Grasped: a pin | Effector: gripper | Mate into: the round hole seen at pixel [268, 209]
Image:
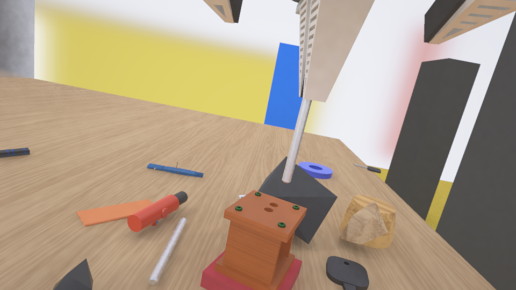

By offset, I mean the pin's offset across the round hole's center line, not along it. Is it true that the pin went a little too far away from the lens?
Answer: Yes
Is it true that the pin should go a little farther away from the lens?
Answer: No
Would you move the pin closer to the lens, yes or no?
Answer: Yes
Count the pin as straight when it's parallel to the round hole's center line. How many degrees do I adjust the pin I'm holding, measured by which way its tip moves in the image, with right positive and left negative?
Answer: 2°
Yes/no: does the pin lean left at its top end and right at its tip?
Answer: no
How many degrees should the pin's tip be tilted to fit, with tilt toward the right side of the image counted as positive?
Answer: 2°
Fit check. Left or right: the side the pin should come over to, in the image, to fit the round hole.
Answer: Left
